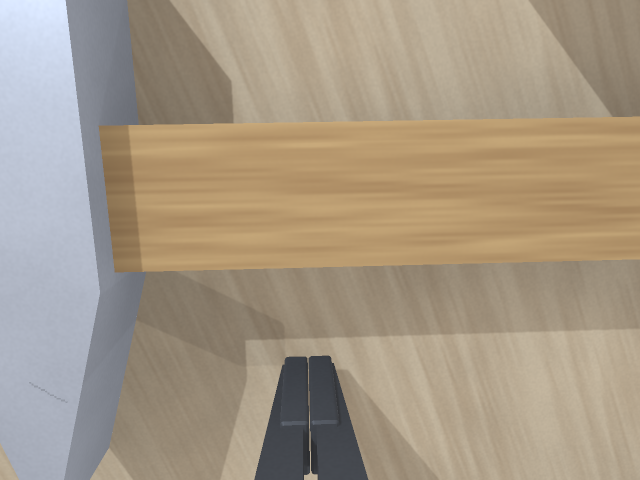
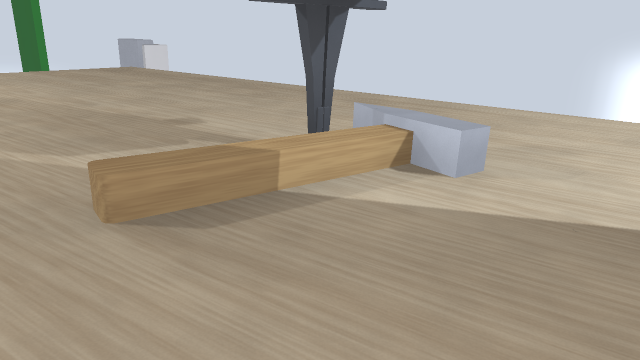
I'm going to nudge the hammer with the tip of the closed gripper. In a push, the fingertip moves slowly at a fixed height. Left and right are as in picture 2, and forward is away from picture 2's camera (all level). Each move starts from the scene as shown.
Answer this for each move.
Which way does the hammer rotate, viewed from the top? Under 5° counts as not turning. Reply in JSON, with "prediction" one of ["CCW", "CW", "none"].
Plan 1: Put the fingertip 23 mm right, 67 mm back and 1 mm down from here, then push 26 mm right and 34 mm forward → {"prediction": "CW"}
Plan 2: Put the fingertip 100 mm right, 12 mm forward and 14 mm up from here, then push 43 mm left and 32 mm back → {"prediction": "none"}
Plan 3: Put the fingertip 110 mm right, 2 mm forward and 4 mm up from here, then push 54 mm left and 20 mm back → {"prediction": "none"}
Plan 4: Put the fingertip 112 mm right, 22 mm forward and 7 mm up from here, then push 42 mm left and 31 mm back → {"prediction": "none"}
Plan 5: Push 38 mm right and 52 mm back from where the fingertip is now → {"prediction": "CCW"}
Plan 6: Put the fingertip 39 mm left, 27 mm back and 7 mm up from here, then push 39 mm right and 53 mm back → {"prediction": "CCW"}
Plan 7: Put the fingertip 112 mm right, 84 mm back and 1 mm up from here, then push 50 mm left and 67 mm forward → {"prediction": "none"}
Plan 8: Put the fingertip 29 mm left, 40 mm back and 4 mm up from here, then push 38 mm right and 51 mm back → {"prediction": "CCW"}
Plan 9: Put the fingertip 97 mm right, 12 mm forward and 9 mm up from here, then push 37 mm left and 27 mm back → {"prediction": "none"}
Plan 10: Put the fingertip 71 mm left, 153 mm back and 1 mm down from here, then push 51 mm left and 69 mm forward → {"prediction": "CW"}
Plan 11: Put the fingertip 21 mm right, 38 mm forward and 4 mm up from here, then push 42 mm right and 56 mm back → {"prediction": "none"}
